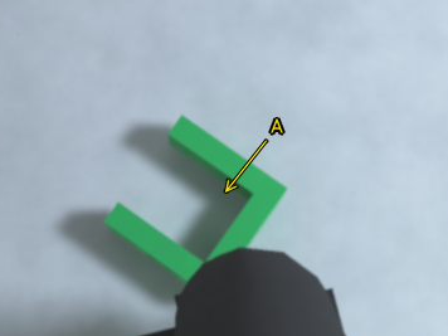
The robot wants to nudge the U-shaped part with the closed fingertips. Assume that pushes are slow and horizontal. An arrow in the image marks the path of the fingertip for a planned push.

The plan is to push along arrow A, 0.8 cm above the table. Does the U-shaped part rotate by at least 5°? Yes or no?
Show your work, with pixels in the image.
The push goes from (266, 140) to (226, 191).
In the image, it goes mostly down.
The center of mass is at (206, 216).
The push's line passes through the center of mass.
Pushing down, through the center of mass, slides it with almost no turn.
Answer: No
